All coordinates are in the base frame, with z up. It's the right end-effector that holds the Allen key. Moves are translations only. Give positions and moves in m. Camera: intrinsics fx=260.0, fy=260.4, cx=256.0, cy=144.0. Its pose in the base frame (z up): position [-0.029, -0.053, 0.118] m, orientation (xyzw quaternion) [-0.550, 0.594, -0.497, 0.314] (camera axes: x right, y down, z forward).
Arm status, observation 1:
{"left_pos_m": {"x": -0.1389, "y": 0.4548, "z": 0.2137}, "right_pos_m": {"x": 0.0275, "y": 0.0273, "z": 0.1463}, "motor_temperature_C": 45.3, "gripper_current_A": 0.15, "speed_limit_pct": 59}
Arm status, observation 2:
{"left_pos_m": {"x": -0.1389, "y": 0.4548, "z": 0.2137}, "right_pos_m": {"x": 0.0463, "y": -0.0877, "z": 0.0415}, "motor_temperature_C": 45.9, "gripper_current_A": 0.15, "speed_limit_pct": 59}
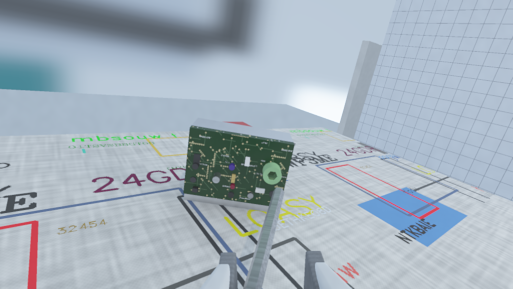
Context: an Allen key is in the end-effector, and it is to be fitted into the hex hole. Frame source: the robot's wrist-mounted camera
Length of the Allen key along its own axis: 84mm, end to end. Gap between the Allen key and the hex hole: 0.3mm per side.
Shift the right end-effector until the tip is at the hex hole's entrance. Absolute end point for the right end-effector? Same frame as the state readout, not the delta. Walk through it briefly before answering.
Now at {"x": 0.0463, "y": -0.0877, "z": 0.0415}
Move by {"x": 0.0281, "y": -0.0037, "z": -0.0030}
x: 0.0463 + 0.0281 = 0.0744
y: -0.0877 - 0.0037 = -0.0914
z: 0.0415 - 0.0030 = 0.0385
So: {"x": 0.0744, "y": -0.0914, "z": 0.0385}

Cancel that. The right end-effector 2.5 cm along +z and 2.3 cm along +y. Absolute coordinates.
{"x": 0.0463, "y": -0.0647, "z": 0.0665}
